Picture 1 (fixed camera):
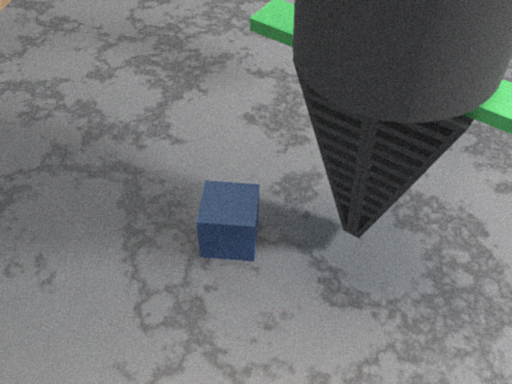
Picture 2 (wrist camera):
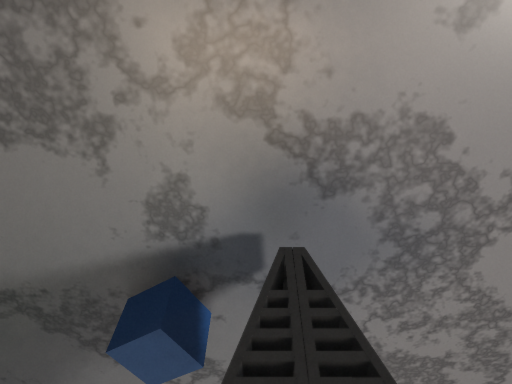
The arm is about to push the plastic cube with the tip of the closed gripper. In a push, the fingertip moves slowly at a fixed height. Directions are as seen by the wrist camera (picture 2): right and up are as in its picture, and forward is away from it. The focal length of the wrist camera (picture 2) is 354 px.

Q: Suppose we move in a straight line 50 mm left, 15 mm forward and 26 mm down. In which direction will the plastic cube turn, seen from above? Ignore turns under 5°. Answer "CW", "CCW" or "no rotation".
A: CCW
